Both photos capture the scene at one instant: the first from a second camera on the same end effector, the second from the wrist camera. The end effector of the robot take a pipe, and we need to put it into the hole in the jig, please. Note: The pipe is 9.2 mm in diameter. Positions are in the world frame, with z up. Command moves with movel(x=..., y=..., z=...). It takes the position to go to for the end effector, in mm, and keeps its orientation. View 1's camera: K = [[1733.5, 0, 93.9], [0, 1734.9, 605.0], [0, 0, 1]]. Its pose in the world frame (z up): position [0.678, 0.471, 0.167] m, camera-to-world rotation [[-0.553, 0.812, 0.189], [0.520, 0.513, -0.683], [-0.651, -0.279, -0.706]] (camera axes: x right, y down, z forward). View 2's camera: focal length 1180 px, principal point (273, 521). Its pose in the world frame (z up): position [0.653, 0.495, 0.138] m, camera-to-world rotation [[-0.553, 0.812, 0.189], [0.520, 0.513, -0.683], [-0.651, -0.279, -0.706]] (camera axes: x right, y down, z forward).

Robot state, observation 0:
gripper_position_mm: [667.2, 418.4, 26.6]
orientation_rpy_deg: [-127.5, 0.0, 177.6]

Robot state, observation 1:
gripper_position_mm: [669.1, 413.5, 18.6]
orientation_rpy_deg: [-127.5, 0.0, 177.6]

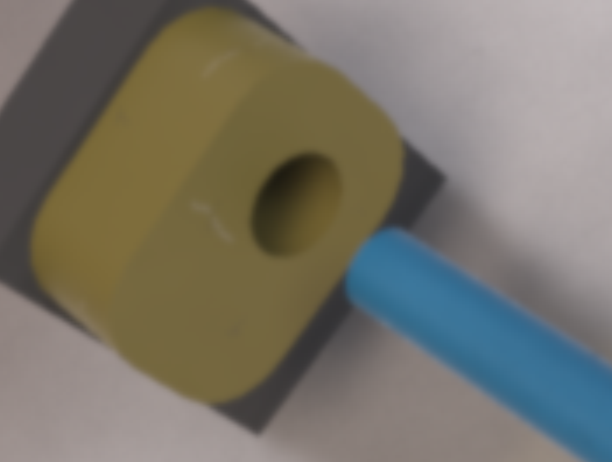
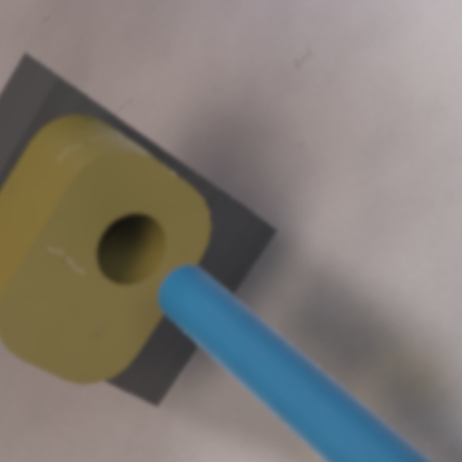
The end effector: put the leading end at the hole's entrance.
movel(x=668.4, y=403.3, z=24.3)
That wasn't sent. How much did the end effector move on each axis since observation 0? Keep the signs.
[1.9, -4.9, -8.0]
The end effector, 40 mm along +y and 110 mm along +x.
movel(x=779.1, y=453.5, z=18.6)
